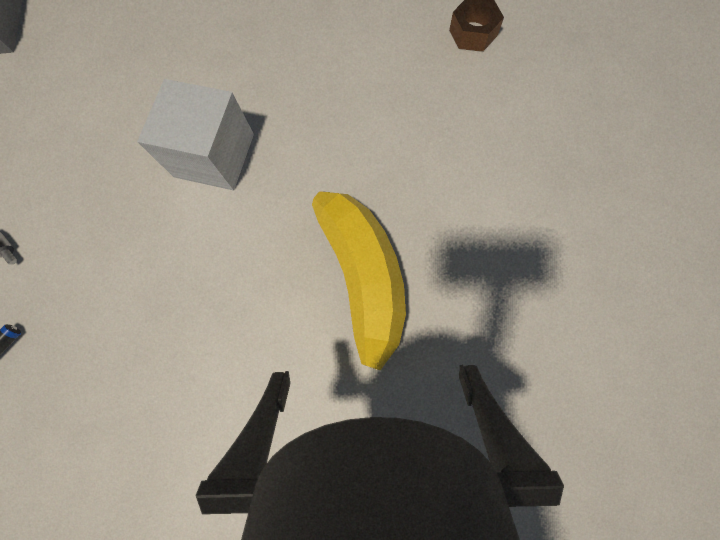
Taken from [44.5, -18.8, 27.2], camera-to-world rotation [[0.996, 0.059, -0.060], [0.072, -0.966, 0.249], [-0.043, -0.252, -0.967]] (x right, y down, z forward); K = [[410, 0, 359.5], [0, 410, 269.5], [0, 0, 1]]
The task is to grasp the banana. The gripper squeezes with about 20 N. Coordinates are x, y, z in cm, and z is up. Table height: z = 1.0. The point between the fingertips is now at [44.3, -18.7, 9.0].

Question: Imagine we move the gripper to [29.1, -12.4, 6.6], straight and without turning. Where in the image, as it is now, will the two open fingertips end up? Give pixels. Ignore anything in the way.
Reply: [40, 239] and [170, 232]

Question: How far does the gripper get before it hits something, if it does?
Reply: All the way

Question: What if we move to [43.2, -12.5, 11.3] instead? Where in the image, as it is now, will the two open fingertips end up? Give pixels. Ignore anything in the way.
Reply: [269, 222] and [444, 214]

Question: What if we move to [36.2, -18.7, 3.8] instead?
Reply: [168, 366] and [296, 361]
